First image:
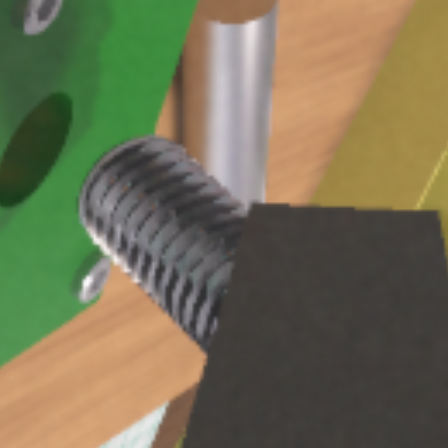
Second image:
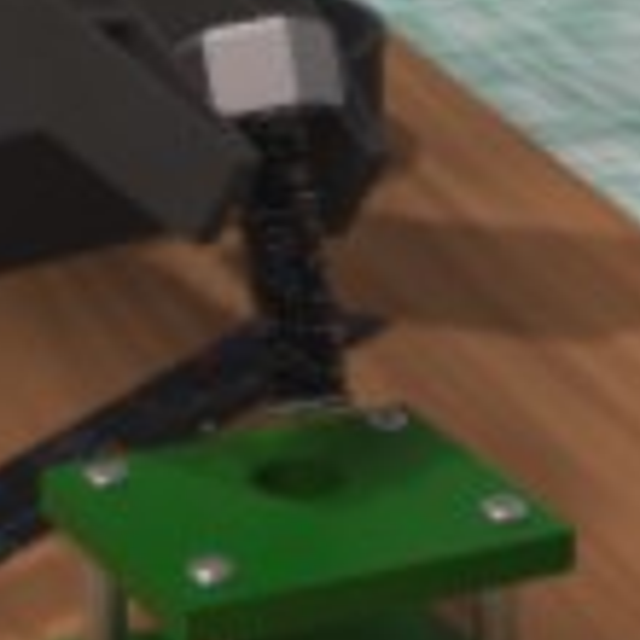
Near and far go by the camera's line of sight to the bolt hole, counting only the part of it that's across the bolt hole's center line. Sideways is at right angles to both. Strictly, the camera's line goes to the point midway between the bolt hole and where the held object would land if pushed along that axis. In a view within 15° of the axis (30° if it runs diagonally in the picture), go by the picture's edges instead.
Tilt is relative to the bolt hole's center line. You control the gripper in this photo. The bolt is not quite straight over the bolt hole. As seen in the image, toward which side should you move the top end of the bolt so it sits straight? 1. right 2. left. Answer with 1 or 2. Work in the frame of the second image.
1
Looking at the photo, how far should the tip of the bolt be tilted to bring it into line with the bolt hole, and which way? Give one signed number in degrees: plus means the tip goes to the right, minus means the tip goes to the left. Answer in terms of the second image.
-11°
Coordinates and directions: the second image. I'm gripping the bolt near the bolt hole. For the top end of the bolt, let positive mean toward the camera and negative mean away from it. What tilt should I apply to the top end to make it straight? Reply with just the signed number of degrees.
27
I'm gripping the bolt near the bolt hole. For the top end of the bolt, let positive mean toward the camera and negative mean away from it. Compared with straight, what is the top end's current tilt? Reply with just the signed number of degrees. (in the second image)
-27
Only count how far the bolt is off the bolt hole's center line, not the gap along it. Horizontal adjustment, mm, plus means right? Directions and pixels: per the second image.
-1.2 mm
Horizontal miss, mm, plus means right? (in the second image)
1.2 mm
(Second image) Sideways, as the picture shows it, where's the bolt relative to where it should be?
Too far right
